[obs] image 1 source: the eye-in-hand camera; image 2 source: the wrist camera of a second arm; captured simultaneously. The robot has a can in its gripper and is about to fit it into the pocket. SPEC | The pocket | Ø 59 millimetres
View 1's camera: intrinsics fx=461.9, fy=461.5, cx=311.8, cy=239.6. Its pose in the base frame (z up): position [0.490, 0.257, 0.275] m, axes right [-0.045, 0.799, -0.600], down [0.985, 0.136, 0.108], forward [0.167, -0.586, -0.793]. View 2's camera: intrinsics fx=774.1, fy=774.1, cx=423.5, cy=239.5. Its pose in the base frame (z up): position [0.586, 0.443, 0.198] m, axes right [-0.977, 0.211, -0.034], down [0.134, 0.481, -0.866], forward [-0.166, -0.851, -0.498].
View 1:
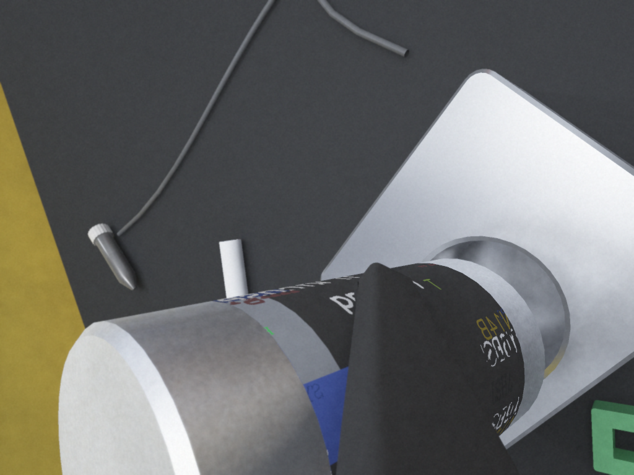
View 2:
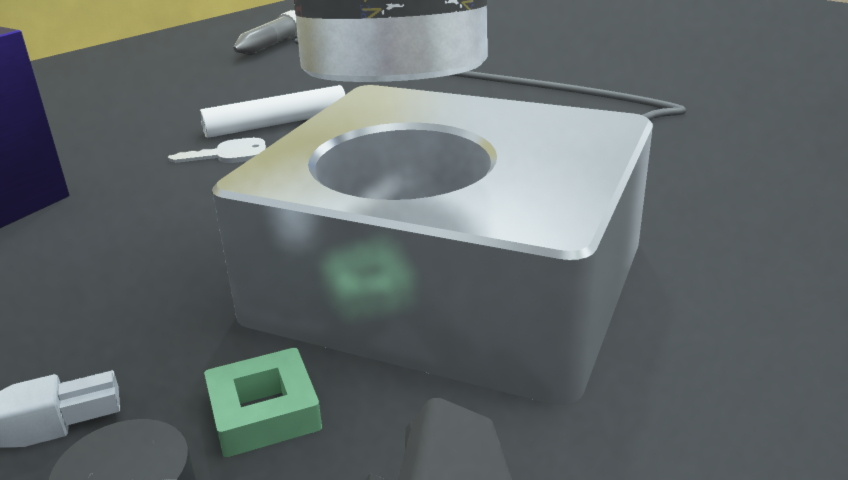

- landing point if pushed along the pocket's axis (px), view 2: (399, 160)
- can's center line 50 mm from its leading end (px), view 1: (363, 384)
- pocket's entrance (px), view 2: (402, 157)
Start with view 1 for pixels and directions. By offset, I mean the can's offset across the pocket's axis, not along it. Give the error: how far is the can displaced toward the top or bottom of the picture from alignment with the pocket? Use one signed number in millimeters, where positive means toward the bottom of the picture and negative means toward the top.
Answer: +2 mm
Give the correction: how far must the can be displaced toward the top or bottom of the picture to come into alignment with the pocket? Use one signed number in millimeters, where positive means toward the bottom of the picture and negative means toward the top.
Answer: -2 mm
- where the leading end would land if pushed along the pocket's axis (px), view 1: (485, 319)
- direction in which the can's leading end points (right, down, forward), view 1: [0.71, -0.07, 0.70]
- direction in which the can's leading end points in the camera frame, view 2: [0.05, 0.93, 0.36]
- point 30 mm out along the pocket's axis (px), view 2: (398, 69)
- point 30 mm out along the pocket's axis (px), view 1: (453, 335)
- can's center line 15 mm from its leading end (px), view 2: (391, 16)
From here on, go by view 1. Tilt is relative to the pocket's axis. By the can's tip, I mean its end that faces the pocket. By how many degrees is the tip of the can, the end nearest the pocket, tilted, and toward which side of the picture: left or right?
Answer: 9° to the right
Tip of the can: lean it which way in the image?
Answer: Left
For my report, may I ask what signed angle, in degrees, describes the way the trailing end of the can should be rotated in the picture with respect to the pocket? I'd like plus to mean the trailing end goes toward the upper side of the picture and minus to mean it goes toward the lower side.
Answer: -2°
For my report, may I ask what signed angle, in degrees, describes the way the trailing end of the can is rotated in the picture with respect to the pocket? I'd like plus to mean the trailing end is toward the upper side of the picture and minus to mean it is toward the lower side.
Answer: +2°
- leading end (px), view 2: (394, 66)
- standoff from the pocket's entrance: 32 mm
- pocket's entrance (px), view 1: (480, 315)
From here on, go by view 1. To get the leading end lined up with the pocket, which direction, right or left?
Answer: left
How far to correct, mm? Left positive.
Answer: 2 mm
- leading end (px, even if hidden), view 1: (457, 342)
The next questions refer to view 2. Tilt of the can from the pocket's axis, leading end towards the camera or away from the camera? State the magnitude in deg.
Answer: towards, 9°
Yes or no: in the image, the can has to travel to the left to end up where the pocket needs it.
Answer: No
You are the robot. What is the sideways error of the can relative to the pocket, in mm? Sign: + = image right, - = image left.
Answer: -1 mm
